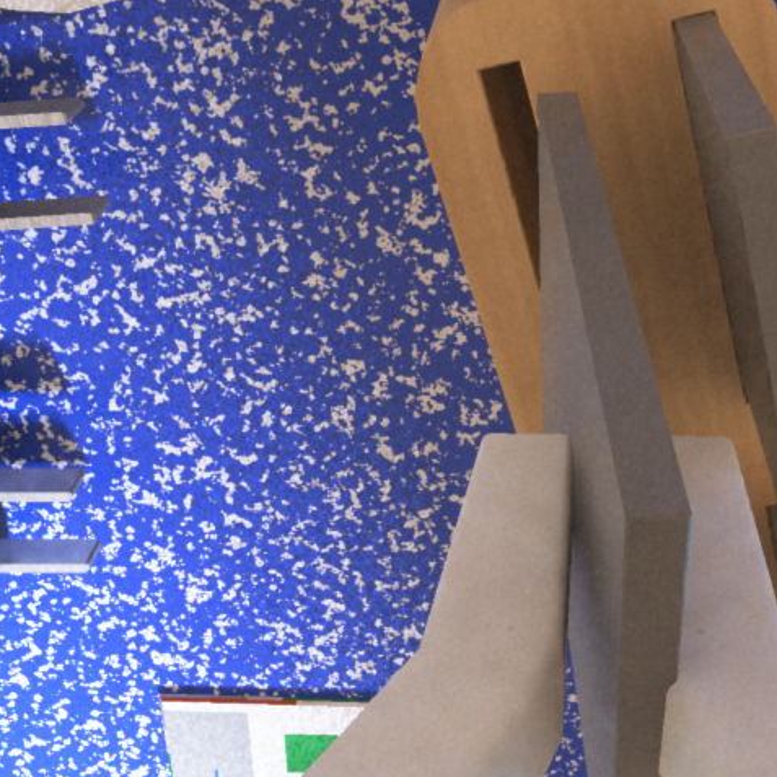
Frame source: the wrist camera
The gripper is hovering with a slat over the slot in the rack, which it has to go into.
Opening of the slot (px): [553, 265]
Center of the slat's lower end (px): [558, 287]
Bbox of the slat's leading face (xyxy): [537, 90, 577, 447]
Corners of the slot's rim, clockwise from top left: [479, 71], [519, 60], [616, 430], [582, 437]
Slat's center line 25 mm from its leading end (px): [583, 425]
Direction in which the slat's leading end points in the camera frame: [-0.11, -0.62, 0.78]
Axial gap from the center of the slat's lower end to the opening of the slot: 3 mm
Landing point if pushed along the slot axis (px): [557, 276]
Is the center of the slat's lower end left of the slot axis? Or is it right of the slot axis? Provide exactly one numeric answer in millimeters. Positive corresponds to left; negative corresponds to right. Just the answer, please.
0
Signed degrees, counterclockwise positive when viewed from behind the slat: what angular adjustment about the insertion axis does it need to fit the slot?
+13
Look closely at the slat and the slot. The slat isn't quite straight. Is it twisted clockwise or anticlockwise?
clockwise
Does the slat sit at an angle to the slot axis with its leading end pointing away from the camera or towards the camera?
Towards
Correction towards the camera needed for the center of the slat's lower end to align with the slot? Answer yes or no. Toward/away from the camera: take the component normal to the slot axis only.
Yes
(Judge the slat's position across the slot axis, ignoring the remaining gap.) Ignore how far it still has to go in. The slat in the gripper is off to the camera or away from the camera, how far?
Away from the camera, 1 mm.
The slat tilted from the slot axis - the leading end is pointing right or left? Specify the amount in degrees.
Left, 4°
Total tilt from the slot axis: 9°
